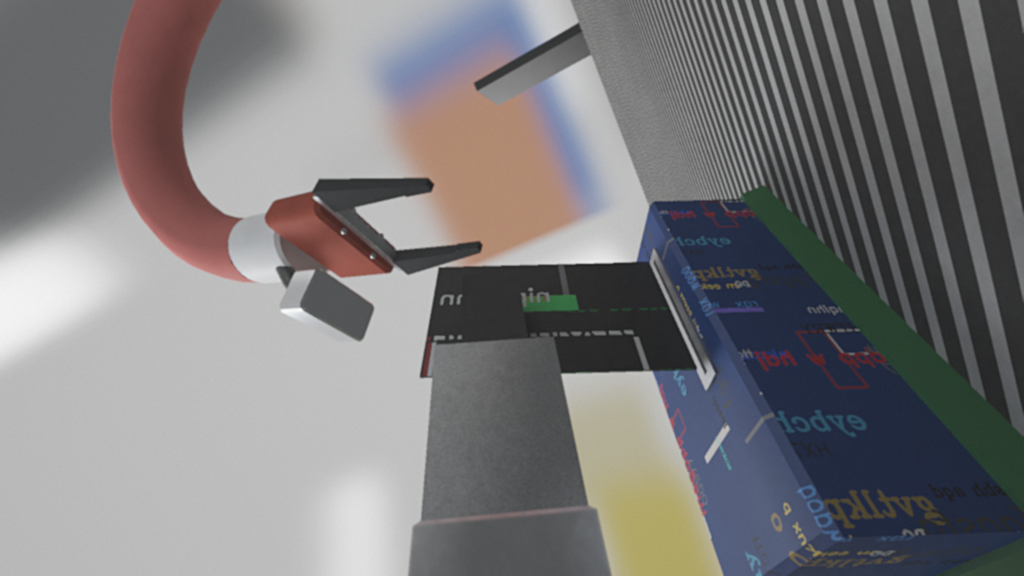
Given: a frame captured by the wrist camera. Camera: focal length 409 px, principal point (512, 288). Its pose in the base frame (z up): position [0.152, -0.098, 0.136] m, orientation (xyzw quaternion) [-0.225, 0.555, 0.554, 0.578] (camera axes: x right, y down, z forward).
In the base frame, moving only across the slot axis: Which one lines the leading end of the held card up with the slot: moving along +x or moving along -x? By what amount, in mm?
1.4 mm -x
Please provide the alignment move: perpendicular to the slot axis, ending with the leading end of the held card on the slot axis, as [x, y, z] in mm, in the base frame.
[-1.4, -2.5, -0.8]
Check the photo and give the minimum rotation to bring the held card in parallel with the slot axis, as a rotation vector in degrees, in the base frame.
[0, 0, 0]
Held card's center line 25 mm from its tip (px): (600, 310)
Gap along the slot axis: 1.0 mm
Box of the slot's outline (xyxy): [653, 259, 706, 374]
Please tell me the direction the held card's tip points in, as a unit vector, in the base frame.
[-0.20, 0.39, -0.90]
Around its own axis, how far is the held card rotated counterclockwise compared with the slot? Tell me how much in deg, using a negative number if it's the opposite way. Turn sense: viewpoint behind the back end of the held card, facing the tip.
0
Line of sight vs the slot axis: 68°
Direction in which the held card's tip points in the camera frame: [1.00, -0.03, 0.01]
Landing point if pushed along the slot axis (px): (672, 308)
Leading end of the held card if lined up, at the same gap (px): (673, 309)
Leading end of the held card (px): (670, 308)
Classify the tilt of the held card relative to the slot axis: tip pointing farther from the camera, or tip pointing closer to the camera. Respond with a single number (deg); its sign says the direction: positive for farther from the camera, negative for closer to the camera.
0
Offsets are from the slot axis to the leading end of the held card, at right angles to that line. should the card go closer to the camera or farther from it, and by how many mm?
closer to the camera, 2.9 mm
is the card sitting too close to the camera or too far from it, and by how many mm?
too far from the camera, 2.9 mm
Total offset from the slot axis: 2.9 mm
